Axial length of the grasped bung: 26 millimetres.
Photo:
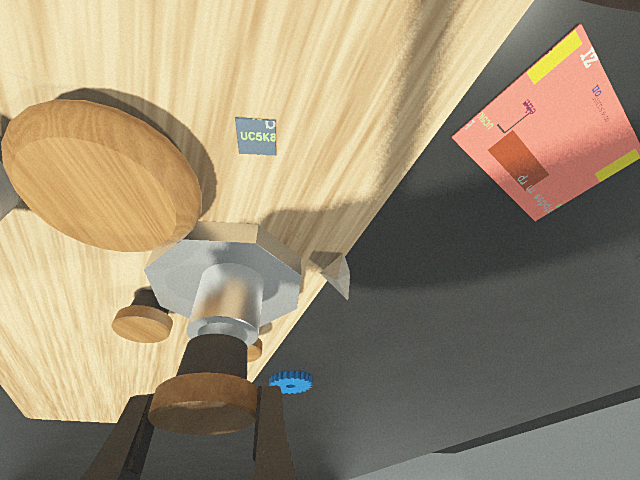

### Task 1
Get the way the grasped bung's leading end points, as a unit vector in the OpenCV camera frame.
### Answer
[-0.07, -0.70, 0.71]

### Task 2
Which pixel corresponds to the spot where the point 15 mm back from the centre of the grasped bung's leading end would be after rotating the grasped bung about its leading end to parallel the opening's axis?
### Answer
(209, 388)

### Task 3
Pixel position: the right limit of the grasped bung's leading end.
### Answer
(247, 350)

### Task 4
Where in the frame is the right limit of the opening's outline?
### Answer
(247, 337)

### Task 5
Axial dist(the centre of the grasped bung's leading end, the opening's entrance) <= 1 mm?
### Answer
No

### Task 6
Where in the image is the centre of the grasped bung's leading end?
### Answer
(217, 347)

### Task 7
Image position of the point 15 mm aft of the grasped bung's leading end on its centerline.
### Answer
(210, 388)

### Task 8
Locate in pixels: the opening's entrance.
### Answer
(223, 335)

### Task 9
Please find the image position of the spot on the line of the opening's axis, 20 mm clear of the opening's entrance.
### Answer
(215, 374)

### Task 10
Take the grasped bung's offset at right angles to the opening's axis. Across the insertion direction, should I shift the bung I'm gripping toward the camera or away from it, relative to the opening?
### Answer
I should shift it away from the camera.

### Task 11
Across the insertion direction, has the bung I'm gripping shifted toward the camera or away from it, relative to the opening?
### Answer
It has shifted toward the camera.

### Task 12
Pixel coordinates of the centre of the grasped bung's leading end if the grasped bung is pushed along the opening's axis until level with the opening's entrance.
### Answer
(227, 298)
